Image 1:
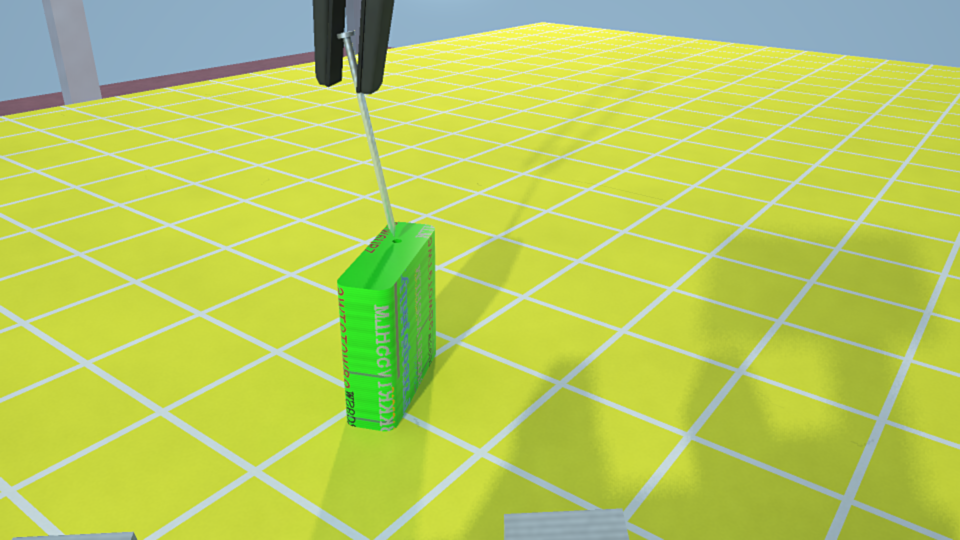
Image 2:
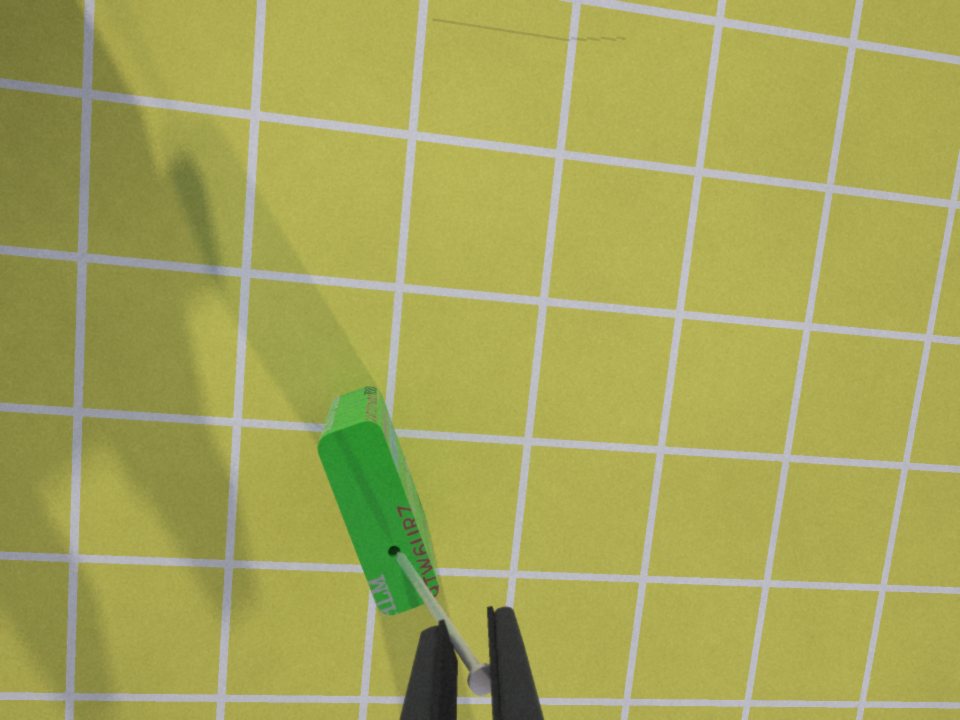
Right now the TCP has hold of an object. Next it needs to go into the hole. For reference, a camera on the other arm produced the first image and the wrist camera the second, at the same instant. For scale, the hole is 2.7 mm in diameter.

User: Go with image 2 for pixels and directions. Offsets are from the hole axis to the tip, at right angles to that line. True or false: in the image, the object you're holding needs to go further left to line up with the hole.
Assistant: True
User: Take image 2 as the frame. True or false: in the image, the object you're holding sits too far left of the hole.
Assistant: False
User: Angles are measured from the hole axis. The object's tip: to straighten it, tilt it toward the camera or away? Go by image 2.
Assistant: Toward, by 2°.
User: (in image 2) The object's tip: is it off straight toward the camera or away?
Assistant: Away, by 2°.
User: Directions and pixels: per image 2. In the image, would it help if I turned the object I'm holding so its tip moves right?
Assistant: Yes
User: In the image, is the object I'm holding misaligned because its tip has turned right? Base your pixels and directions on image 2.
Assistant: No
